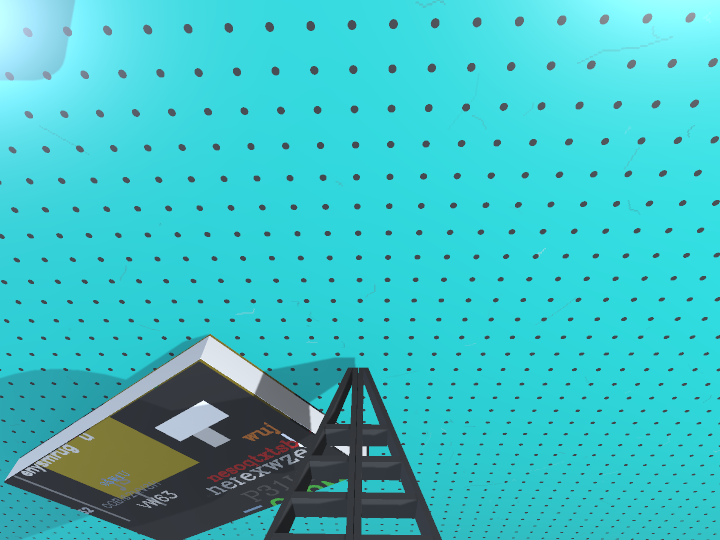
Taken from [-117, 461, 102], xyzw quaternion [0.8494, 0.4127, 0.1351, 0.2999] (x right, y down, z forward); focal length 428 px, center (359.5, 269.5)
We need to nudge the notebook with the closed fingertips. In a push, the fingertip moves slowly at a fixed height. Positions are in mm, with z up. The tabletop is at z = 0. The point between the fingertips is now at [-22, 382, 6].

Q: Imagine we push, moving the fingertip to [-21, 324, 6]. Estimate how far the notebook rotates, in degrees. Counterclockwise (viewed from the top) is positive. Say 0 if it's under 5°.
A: 0

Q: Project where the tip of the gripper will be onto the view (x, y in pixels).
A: [248, 430]

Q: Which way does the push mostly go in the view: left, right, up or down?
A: left

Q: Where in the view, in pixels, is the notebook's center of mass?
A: [184, 463]

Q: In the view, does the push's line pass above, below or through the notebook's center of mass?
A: Through it
